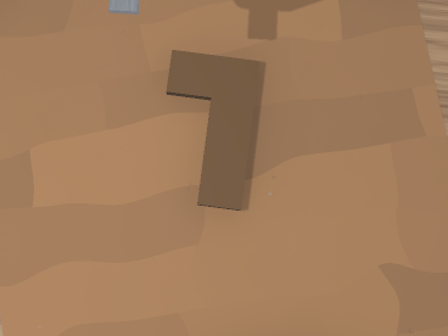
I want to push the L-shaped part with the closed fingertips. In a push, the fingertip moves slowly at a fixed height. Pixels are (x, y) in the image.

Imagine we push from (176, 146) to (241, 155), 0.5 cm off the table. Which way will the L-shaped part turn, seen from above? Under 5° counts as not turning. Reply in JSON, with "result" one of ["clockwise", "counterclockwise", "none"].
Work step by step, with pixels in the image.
In the image, it goes mostly right.
The center of mass is at (219, 119).
The push's line passes below the center of mass.
Pushing right, below the center of mass, turns it counterclockwise.
Answer: {"result": "counterclockwise"}
